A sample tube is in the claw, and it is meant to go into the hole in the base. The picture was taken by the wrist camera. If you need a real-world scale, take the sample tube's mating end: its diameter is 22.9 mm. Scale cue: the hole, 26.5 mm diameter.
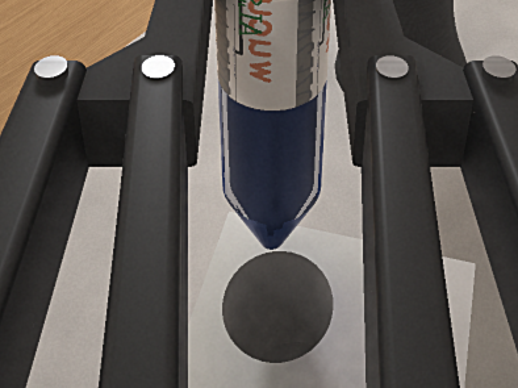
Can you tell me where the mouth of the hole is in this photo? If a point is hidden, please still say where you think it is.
(277, 303)

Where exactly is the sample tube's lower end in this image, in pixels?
(271, 239)

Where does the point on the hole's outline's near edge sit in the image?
(288, 361)

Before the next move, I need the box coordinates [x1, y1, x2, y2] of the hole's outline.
[222, 251, 333, 362]

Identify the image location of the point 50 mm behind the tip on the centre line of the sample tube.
(272, 86)

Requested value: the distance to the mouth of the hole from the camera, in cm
20.8 cm

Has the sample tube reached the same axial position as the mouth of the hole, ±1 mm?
No

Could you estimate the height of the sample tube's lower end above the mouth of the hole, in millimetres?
7 mm

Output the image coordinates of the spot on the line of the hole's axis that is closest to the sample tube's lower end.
(274, 288)

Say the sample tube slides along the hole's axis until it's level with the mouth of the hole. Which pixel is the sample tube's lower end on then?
(274, 254)

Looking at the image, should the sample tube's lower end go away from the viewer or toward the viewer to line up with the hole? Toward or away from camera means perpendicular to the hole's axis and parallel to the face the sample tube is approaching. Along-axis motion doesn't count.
Toward

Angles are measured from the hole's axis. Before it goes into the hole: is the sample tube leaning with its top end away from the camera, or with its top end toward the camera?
away

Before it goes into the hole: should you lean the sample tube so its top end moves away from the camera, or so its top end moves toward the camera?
toward

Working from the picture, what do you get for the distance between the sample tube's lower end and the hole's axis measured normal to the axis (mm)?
12 mm
